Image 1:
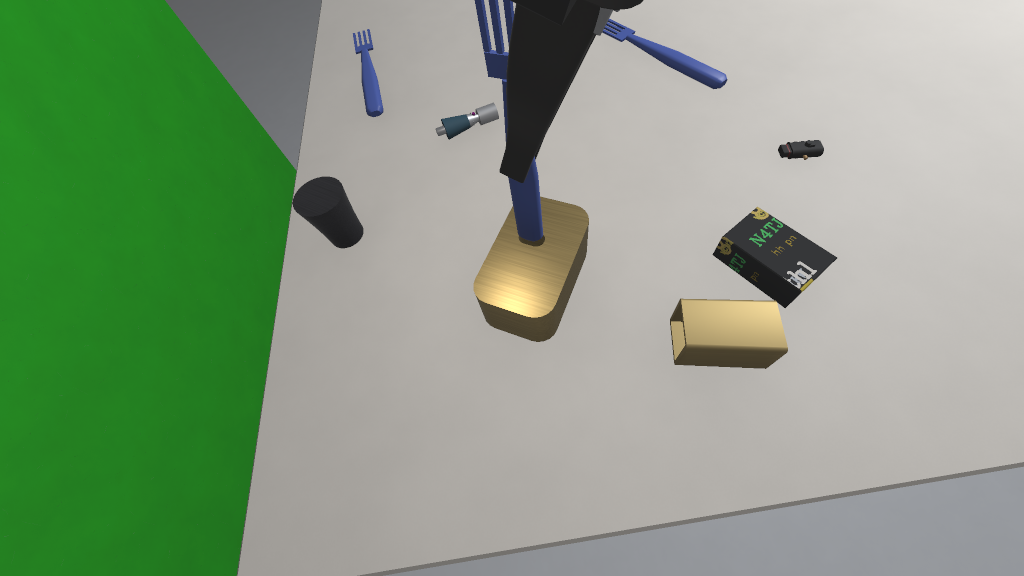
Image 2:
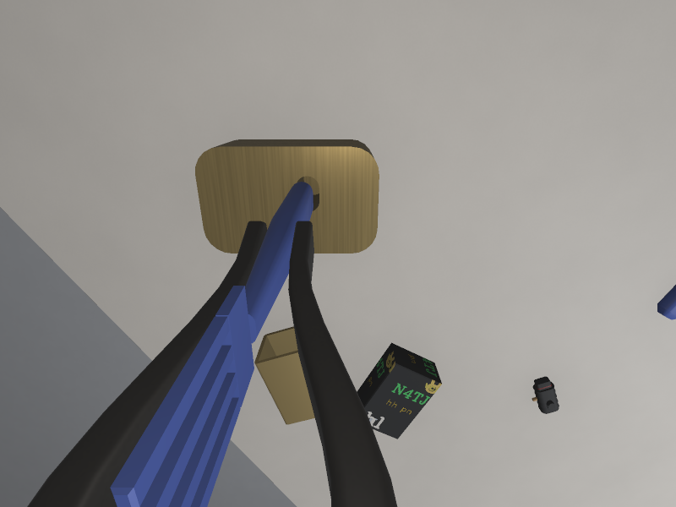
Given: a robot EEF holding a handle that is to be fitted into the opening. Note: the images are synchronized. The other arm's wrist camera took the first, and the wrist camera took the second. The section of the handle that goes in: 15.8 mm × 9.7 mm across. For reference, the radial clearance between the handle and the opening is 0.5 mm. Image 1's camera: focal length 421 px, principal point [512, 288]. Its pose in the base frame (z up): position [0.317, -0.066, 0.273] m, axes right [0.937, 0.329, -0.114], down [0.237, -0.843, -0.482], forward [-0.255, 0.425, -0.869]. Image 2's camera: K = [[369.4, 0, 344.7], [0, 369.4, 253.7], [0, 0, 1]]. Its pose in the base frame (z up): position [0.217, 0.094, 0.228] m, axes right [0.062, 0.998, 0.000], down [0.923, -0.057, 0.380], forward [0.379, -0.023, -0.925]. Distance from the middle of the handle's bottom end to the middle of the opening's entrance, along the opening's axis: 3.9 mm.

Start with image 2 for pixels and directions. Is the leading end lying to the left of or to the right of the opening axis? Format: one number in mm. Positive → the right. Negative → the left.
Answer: -1.7
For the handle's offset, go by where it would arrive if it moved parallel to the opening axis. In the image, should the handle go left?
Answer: No
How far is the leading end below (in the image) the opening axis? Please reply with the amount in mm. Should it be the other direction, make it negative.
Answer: +0.5
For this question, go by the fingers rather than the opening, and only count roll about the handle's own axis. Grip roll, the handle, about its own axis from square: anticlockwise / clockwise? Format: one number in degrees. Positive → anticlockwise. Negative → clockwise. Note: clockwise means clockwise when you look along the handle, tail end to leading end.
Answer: 0
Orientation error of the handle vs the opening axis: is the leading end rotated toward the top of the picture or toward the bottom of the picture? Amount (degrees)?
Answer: 0°
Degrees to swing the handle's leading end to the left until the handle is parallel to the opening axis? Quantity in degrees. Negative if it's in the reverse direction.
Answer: 0
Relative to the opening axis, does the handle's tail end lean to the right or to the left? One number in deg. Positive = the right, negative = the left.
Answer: 0
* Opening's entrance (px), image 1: [531, 238]
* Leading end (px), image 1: [530, 236]
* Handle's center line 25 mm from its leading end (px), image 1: [527, 210]
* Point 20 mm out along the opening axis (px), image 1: [529, 217]
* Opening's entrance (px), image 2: [307, 194]
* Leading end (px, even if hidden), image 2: [303, 197]
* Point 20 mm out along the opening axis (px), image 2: [303, 205]
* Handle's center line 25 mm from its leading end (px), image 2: [296, 212]
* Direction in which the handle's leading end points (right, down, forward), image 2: [0.00, -0.38, 0.93]
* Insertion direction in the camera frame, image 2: [0.00, -0.38, 0.93]
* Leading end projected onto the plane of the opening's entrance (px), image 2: [304, 195]
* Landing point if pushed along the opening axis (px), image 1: [531, 240]
